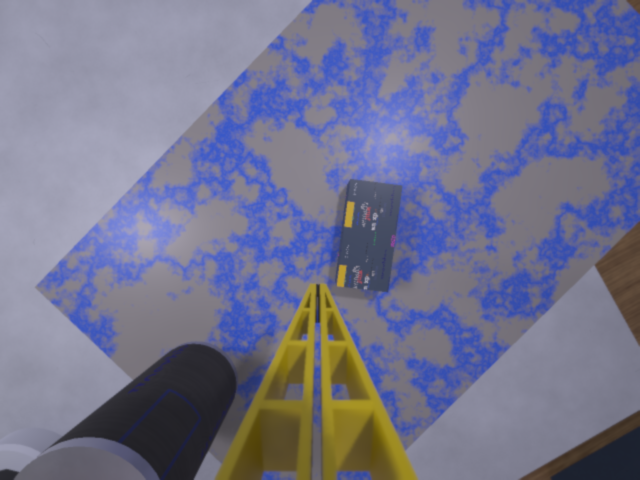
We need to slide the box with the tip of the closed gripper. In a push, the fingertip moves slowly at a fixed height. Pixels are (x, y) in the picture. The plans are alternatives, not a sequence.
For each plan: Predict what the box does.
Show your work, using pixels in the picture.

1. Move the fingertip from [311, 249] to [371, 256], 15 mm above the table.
Center of mass: [366, 235]
Looking along the push, its line passes 17 mm right of the center of mass.
Pushing on the right turns it counterclockwise.
Answer: It slides, and turns counterclockwise by about 30° (seen from above).

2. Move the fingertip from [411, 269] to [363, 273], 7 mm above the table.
Center of mass: [366, 235]
Looking along the push, its line passes 32 mm left of the center of mass.
Pushing on the left turns it clockwise.
Answer: It slides, and turns clockwise by about 25° (seen from above).

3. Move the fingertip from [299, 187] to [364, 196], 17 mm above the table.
Center of mass: [366, 235]
Looking along the push, its line passes 32 mm left of the center of mass.
Pushing on the left turns it clockwise.
Answer: It slides, and turns clockwise by about 15° (seen from above).

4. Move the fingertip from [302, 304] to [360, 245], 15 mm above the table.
Center of mass: [366, 235]
Looking along the push, its line passes 1 mm right of the center of mass.
The fingertip meets that side 53° from head-on, so it slides along it, and the force ends up right of the center of mass.
That turns it counterclockwise.
Answer: It slides, and turns counterclockwise by about 20° (seen from above).

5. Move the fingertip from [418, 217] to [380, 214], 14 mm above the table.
Center of mass: [366, 235]
Looking along the push, its line passes 18 mm right of the center of mass.
Pushing on the right turns it counterclockwise.
Answer: It slides, and turns counterclockwise by about 15° (seen from above).

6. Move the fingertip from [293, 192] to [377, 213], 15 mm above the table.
Center of mass: [366, 235]
Looking along the push, its line passes 20 mm left of the center of mass.
Pushing on the left turns it clockwise.
Answer: It slides, and turns clockwise by about 30° (seen from above).
